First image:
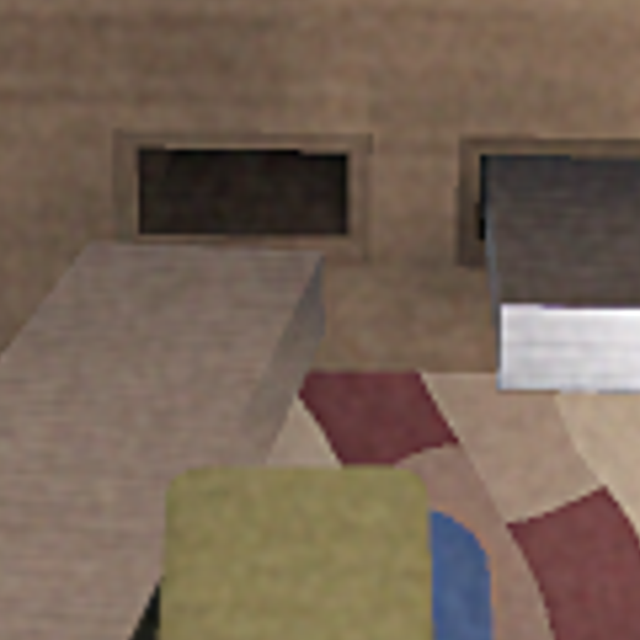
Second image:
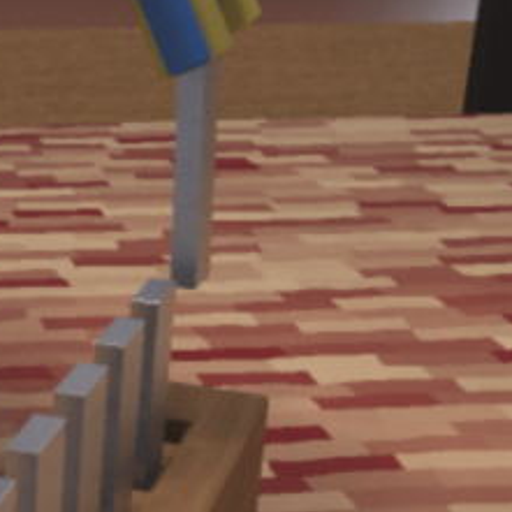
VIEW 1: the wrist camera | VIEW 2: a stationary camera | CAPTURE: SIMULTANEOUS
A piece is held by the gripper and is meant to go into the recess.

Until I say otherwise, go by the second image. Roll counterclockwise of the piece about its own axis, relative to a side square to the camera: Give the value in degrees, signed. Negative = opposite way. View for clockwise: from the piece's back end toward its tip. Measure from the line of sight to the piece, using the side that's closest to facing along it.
-11
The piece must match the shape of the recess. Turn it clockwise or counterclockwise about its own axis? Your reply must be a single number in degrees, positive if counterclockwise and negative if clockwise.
-1
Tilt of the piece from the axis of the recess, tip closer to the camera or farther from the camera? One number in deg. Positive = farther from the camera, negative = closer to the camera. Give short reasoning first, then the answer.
Tip at [190, 282]
30 mm back along its center line: [196, 131]
If it were straight, that would be at [202, 135]
The difference has a component of 4.3 px farther from the camera
At about 1.2 px/mm, that's 4.3 / 1.2 = 3.6 mm
Its back end leans asin(3.6 / 30) = 7° that way, so its tip points closer to the camera
So: -7
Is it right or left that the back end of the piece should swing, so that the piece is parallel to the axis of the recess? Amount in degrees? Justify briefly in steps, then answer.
Tip at [190, 282]
30 mm back along its center line: [196, 131]
If it were straight, that would be at [202, 135]
The difference has a component of 6.4 px left
At about 5.21 px/mm, that's 6.4 / 5.21 = 1.2 mm
Its back end leans asin(1.2 / 30) = 2° that way, so its tip points right
So: right, 2°
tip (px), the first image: [207, 288]
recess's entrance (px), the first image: [241, 198]
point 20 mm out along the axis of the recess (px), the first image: [220, 267]
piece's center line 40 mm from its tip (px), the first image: [43, 557]
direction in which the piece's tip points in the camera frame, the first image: [0.15, -0.45, 0.88]
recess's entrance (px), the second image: [169, 425]
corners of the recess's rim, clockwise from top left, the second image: [164, 410], [192, 415], [176, 441], [146, 436]
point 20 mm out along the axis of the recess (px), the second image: [177, 336]
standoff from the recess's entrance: 31.8 mm
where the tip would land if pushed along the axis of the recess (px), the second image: [177, 427]
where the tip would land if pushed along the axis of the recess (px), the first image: [243, 174]
